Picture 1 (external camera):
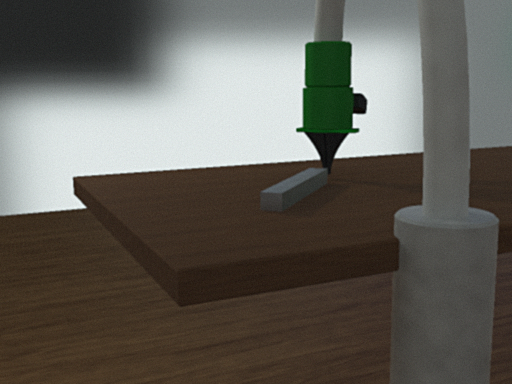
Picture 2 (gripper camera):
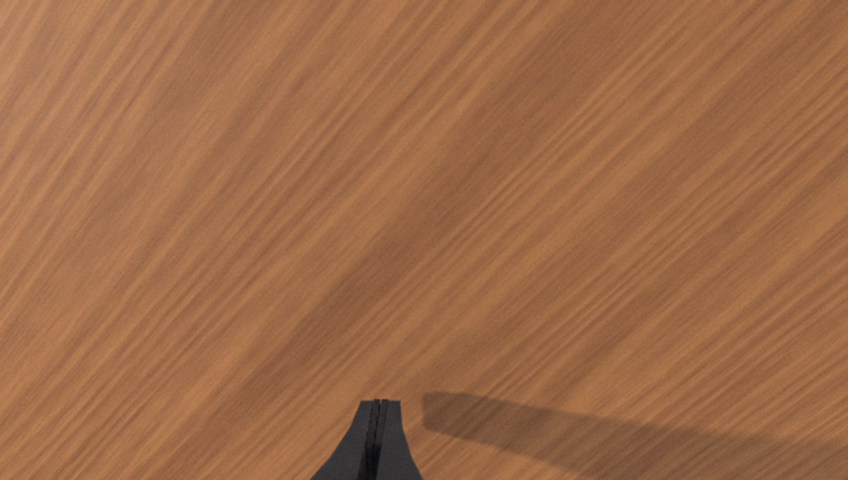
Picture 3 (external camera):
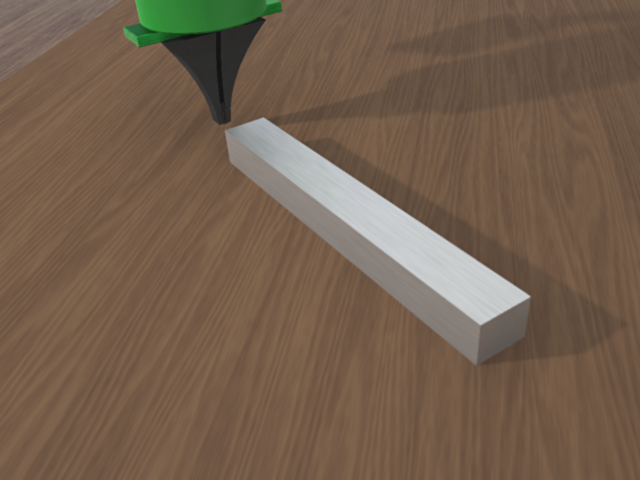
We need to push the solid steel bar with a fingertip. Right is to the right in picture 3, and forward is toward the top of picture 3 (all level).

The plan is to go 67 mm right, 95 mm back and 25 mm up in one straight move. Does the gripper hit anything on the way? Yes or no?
Yes
